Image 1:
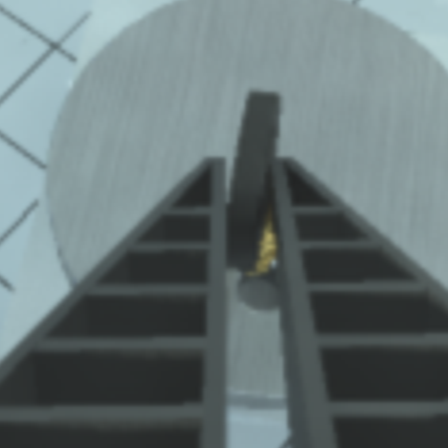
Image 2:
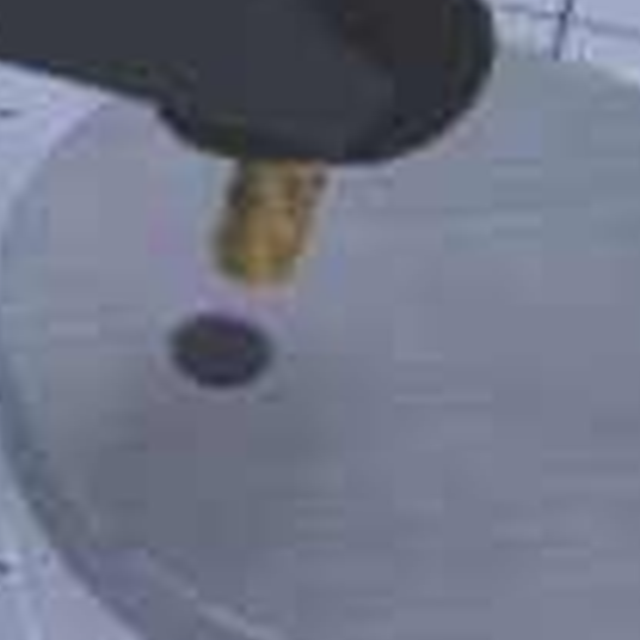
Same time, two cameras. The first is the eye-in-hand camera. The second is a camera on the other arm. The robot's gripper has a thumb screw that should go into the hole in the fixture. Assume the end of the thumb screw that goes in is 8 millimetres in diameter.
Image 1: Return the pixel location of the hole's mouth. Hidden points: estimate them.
(262, 286)
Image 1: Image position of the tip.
(252, 254)
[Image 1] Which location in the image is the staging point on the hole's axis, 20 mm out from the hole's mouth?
(273, 246)
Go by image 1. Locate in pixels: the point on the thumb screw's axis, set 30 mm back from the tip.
(253, 152)
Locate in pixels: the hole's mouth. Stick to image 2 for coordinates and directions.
(220, 347)
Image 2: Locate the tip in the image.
(250, 260)
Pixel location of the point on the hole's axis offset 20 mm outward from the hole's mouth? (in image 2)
(245, 186)
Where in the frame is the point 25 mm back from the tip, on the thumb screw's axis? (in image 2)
(325, 25)
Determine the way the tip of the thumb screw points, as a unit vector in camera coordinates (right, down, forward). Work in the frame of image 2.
[-0.17, 0.64, 0.75]
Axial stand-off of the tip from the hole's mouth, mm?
7.9 mm
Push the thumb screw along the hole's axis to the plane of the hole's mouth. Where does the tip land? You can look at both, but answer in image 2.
(240, 321)
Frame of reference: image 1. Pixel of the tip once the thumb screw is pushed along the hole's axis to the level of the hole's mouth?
(248, 270)
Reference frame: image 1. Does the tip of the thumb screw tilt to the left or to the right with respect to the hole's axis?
right
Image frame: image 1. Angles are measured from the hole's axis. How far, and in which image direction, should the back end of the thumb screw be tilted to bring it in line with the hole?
6° to the right
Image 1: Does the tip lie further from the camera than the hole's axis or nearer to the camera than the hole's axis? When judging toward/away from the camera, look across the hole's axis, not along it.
further
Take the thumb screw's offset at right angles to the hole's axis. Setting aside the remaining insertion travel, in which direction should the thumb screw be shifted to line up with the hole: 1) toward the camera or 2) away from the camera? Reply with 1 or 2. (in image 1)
1
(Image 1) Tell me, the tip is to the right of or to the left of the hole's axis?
left
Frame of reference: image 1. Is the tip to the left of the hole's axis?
yes
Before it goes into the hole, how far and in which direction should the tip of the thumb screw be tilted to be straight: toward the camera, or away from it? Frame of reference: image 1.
9° away from the camera
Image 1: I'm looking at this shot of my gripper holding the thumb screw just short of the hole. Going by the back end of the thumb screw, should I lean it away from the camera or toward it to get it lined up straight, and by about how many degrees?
Toward the camera, 9°
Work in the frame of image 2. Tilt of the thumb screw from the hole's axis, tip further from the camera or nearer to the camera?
nearer
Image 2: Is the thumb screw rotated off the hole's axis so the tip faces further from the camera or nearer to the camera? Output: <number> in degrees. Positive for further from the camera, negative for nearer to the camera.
-9
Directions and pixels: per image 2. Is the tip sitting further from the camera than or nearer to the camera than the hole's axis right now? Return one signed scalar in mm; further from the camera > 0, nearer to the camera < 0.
+3.6
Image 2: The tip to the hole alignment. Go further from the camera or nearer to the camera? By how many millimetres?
nearer, 3.6 mm
